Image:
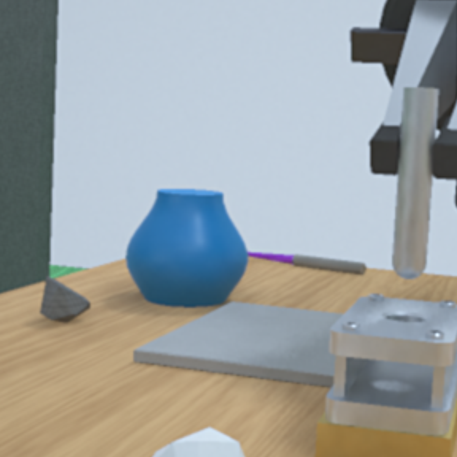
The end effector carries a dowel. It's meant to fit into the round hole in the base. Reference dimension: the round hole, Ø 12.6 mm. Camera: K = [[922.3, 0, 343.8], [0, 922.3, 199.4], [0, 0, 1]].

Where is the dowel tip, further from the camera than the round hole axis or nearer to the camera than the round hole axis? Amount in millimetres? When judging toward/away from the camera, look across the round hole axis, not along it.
Can't tell exactly from this view: somewhere between 6 mm nearer and 4 mm further. I'd look again from closer, or from another side.
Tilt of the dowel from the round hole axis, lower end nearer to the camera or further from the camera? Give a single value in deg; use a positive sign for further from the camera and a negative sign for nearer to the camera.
0
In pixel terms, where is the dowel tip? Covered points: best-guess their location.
(408, 278)
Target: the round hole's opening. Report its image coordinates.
(405, 316)
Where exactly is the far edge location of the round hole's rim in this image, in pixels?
(406, 312)
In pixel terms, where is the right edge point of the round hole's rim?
(427, 318)
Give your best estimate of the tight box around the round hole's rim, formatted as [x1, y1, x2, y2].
[384, 312, 427, 321]
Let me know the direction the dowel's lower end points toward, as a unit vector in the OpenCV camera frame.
[-0.06, 0.99, 0.09]
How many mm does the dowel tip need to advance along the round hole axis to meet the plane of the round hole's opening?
11 mm
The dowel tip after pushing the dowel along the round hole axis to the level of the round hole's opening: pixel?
(405, 316)
